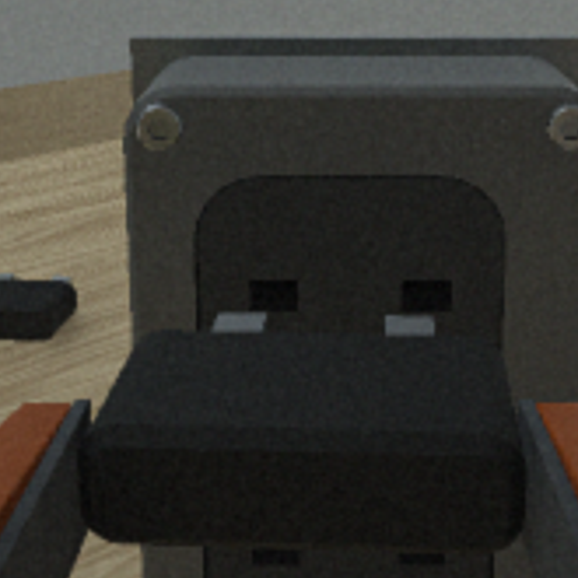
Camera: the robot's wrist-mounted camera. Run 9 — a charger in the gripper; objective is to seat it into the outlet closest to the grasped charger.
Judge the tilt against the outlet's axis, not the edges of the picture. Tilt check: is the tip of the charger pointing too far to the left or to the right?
right
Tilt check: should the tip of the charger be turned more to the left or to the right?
left
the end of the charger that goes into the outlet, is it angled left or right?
right
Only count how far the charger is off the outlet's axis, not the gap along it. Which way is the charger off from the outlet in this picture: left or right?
left
